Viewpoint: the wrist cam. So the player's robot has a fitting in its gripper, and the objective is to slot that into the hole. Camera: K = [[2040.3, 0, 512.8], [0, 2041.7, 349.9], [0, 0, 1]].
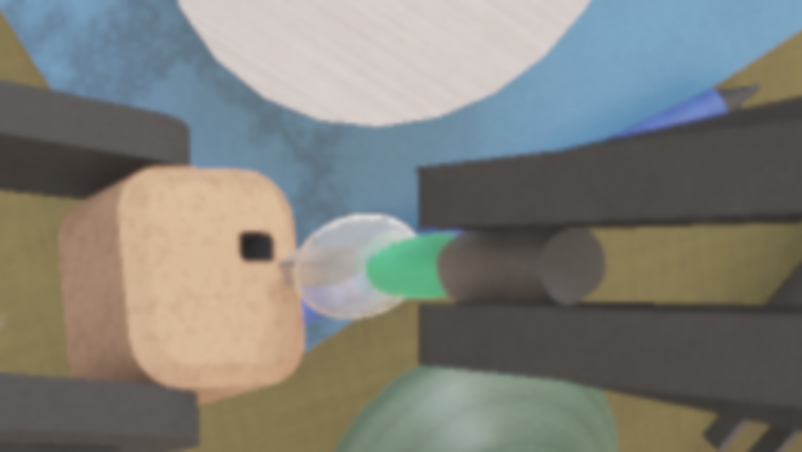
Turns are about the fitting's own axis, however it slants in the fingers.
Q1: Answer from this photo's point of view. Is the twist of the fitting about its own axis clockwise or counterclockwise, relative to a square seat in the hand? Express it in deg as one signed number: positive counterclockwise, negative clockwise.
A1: +29.1

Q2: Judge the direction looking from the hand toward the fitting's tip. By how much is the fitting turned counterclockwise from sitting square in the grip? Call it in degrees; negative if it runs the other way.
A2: +29.1

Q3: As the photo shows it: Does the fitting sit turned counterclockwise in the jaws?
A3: yes
